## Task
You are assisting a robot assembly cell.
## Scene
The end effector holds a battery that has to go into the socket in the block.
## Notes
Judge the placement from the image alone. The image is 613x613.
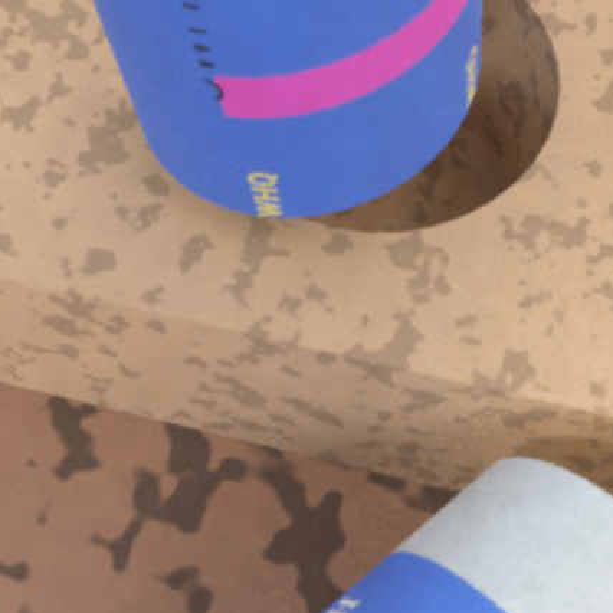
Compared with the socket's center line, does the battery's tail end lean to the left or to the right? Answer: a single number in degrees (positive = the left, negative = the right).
7
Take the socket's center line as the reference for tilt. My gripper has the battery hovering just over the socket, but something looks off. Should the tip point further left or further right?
Further left.
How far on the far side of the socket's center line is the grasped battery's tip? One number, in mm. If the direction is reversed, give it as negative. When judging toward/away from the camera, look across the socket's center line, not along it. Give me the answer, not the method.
-2.3
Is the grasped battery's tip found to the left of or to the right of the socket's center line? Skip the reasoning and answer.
left
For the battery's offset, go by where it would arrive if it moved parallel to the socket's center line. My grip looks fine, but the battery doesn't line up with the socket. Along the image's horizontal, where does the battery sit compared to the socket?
To the left of it.
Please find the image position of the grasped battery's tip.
[304, 72]
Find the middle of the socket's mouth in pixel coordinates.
[380, 80]
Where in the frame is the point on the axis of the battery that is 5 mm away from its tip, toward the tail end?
[296, 25]
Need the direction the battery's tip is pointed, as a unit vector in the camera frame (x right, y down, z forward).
[0.19, 0.33, 0.92]
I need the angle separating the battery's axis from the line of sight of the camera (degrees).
40
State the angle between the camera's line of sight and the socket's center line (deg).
39
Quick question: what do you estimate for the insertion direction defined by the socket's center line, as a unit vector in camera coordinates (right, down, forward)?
[0.07, 0.33, 0.94]
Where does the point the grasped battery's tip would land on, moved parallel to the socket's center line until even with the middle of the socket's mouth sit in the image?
[303, 103]
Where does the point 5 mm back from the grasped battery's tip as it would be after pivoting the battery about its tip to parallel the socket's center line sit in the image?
[304, 25]
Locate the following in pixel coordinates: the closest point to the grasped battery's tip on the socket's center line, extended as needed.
[383, 48]
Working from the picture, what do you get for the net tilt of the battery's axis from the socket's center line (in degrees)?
7
